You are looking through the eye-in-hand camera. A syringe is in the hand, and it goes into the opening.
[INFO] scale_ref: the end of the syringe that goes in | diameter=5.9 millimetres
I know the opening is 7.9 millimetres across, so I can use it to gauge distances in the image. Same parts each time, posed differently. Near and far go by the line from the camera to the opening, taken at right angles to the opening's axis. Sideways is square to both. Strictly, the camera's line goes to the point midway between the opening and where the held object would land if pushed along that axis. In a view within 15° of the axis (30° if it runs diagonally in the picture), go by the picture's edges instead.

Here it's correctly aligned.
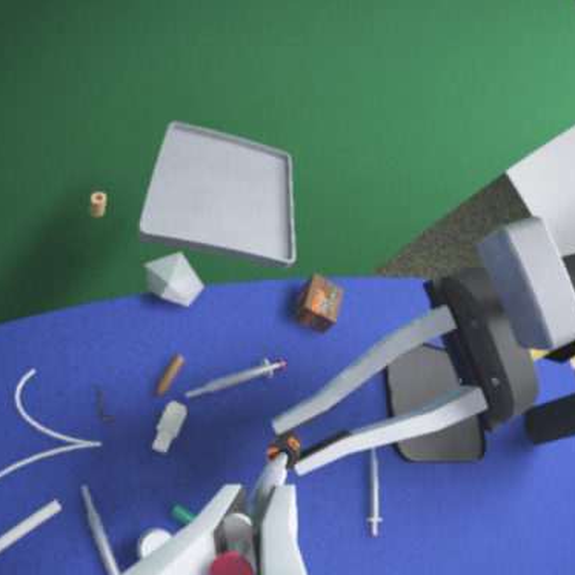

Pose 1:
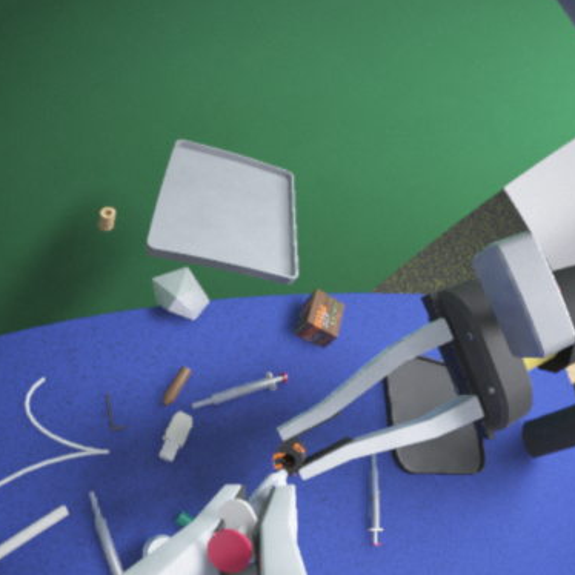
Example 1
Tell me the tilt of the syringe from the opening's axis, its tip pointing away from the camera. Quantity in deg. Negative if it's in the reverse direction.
5
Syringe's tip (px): (281, 474)
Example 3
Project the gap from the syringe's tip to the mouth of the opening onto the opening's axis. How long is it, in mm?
Unclear at this size: roughly 0 to 21 mm. A closer look would settle it.

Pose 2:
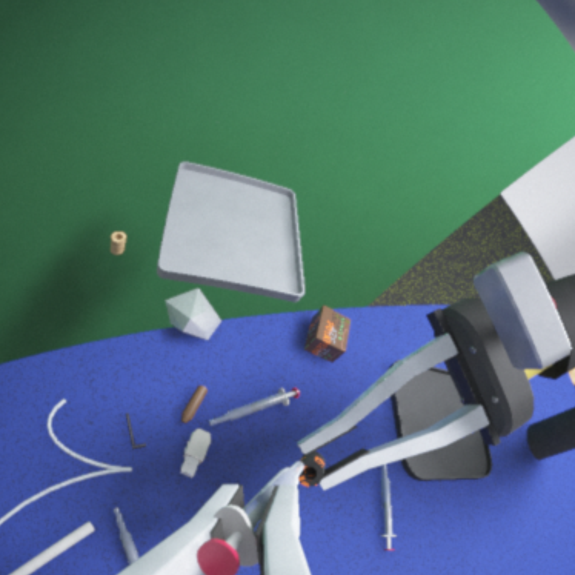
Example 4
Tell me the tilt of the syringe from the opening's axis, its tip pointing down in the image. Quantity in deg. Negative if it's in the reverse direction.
0
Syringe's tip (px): (298, 466)
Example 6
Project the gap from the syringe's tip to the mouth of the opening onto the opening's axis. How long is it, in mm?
Unclear at this size: roughly 14 to 36 mm. A closer look would settle it.

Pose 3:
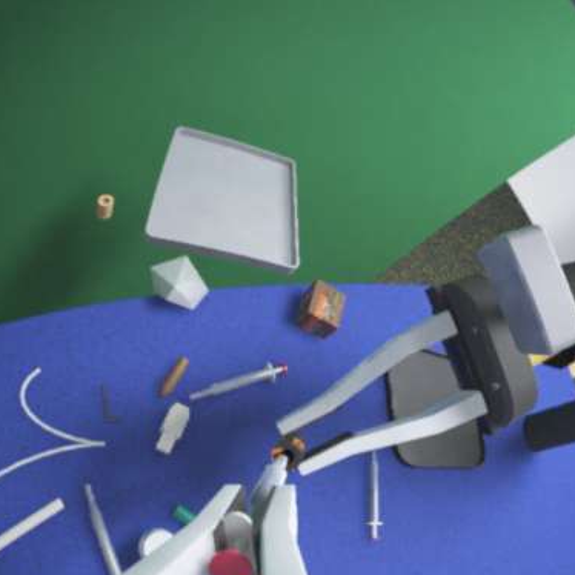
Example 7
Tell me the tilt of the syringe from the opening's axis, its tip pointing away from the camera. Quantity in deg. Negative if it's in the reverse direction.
0
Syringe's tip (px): (281, 459)
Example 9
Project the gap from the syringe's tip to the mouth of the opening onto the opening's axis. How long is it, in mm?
Unclear at this size: roughly 0 to 16 mm. A closer look would settle it.

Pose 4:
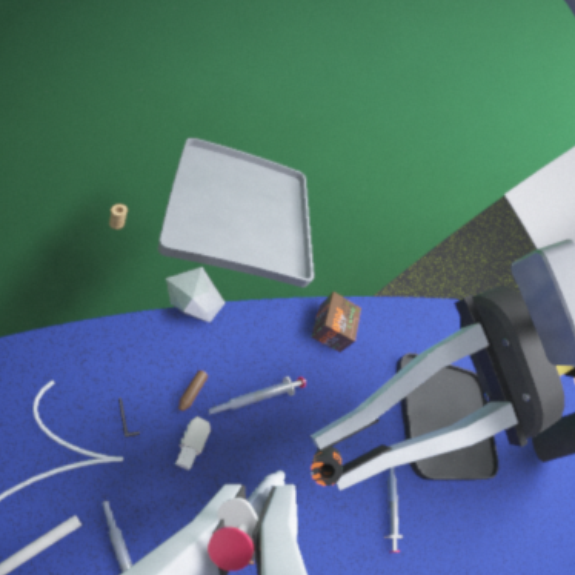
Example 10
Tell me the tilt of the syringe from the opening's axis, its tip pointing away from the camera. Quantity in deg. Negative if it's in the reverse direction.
6
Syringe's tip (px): (279, 475)
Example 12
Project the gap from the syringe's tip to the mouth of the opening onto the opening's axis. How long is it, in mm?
Unclear at this size: roughly 0 to 12 mm. A closer look would settle it.

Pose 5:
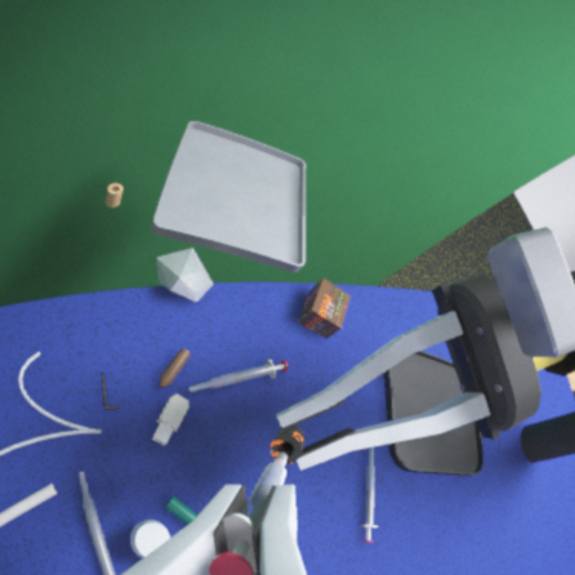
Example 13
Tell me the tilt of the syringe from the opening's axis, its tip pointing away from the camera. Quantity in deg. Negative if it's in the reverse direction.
-2
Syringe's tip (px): (282, 457)
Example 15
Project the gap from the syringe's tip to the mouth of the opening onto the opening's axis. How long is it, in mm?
Unclear at this size: roughly 0 to 14 mm. A closer look would settle it.

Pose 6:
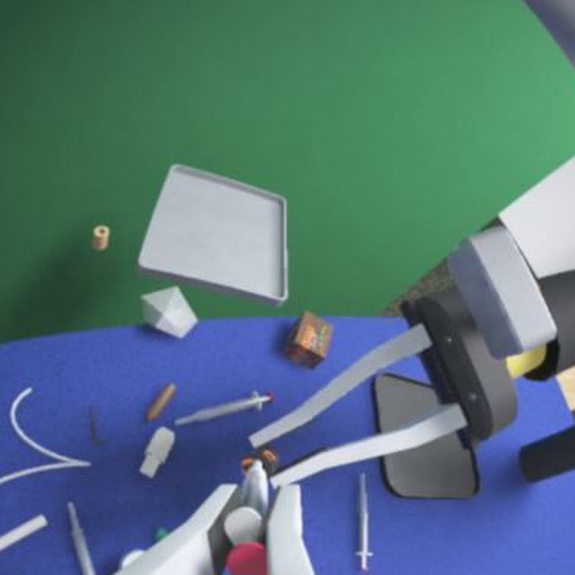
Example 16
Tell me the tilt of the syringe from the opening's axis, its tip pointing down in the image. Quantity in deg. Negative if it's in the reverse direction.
-4
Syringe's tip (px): (256, 464)
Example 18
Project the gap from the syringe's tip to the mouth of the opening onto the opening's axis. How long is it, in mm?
Unclear at this size: roughly 0 to 12 mm. A closer look would settle it.

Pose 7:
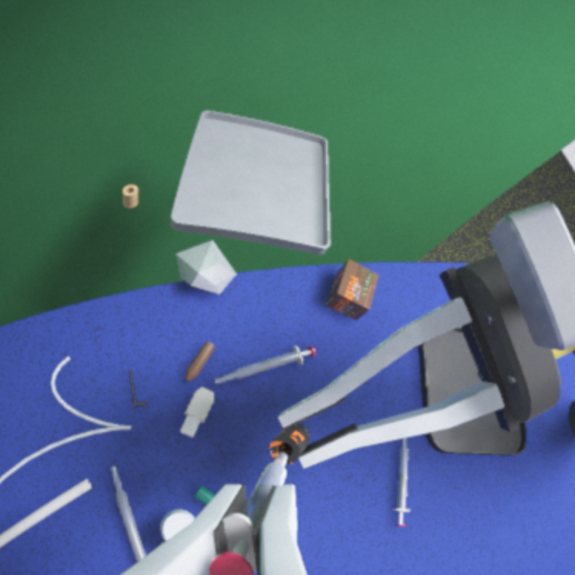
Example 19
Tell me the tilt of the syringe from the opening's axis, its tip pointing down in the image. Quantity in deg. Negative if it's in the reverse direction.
3
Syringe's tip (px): (282, 457)
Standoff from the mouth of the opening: 6 mm
